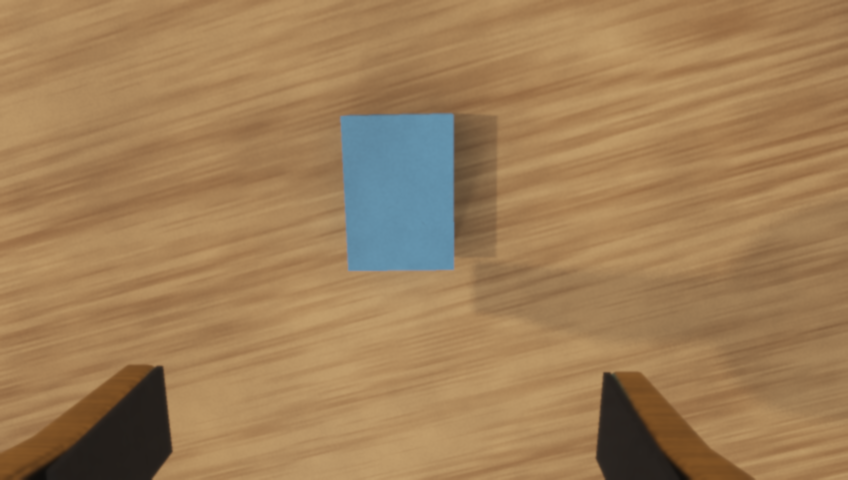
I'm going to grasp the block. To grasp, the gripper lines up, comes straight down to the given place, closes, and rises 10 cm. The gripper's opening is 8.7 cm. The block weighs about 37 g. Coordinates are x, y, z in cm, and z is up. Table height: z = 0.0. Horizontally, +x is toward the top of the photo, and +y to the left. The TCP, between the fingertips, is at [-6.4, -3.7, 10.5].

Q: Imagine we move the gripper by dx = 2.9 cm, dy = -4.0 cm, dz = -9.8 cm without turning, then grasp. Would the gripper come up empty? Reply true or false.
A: true

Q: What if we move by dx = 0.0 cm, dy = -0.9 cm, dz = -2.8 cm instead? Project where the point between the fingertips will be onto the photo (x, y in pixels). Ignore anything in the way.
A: [430, 353]

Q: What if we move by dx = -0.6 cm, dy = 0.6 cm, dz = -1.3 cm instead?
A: [360, 407]

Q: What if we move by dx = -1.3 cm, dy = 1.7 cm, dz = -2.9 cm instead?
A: [328, 395]

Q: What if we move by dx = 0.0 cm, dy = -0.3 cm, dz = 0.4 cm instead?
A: [397, 424]
